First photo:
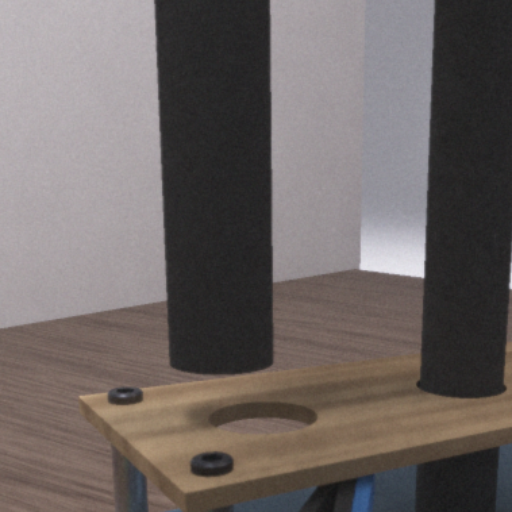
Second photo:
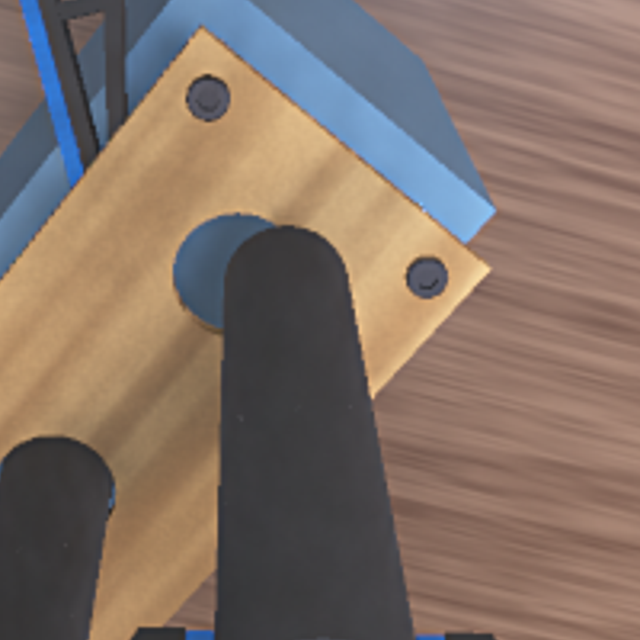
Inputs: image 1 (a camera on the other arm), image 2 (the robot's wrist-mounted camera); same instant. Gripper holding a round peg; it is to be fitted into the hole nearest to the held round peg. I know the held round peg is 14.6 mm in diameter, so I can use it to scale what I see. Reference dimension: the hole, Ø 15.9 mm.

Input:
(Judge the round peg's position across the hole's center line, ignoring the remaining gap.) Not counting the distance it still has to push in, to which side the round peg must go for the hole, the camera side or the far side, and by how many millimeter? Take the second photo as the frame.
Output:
To the far side, 1.4 mm.
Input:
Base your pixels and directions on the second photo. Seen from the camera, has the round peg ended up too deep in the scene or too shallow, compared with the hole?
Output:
Too shallow
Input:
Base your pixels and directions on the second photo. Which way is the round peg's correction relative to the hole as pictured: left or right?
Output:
Left
